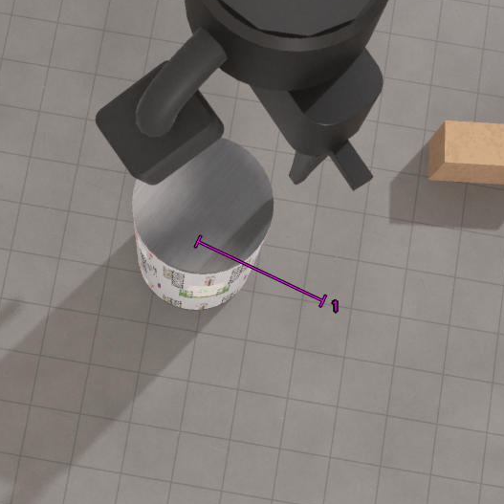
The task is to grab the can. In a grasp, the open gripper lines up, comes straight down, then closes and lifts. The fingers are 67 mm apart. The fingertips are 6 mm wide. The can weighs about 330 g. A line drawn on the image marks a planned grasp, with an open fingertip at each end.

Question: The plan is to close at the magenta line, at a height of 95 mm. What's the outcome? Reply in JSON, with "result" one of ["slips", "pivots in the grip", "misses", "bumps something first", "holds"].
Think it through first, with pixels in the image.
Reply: Open fingertips: [198, 241] and [323, 300]
Way in: a finger hits the can at [195, 233].
Answer: {"result": "bumps something first"}
